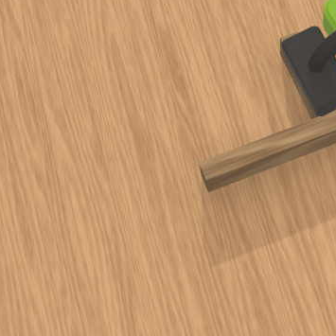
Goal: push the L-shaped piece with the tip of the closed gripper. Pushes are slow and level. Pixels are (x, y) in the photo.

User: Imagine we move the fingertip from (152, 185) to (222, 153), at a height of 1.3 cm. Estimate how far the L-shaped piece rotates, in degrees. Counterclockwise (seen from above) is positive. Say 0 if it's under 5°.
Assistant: 0
